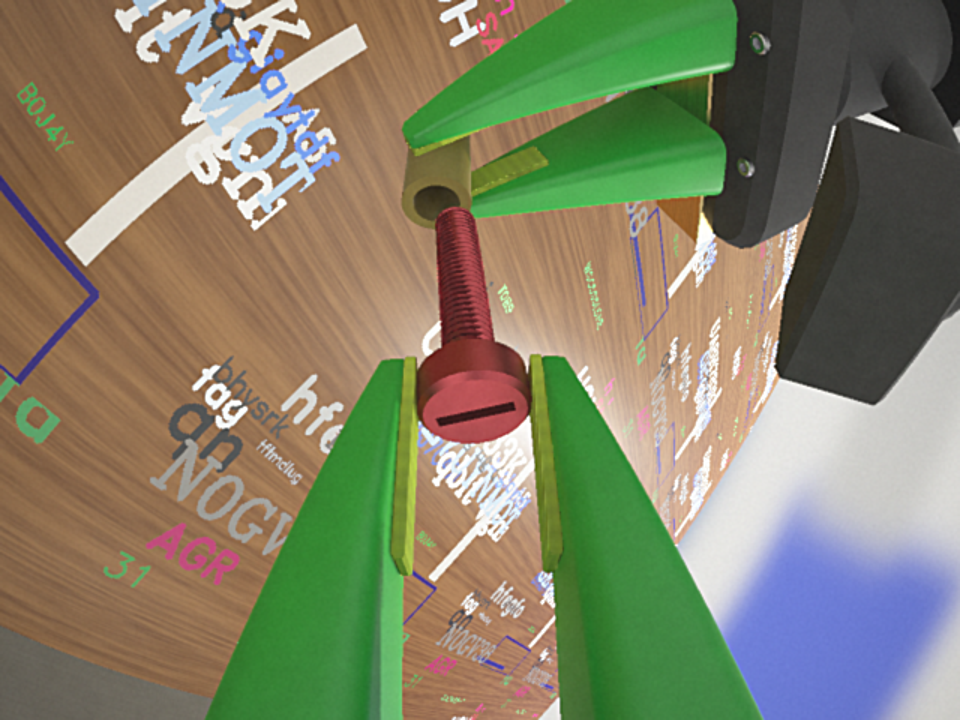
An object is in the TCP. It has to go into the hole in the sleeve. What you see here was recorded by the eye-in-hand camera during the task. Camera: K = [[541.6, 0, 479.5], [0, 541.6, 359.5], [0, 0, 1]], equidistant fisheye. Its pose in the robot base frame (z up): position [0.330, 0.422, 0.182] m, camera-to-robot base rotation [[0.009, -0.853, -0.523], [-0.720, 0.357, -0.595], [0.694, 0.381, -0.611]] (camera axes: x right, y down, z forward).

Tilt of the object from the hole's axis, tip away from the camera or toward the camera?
Away

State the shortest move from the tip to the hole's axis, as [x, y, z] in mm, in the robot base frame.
[0.1, 2.9, -2.5]

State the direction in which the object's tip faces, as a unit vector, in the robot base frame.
[0.26, -0.60, -0.76]

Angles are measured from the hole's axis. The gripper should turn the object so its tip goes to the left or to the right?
So the tip goes to the right.

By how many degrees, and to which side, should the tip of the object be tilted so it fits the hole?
3.2° to the right

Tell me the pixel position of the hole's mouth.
[436, 203]

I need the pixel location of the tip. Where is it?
[455, 223]

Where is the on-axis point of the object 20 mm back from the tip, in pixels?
[462, 289]

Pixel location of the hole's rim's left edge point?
[412, 203]

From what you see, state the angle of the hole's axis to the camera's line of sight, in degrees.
39.8

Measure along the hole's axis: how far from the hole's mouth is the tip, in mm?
5.8 mm

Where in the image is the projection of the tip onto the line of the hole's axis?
[435, 223]

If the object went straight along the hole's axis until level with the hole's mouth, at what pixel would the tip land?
[455, 204]
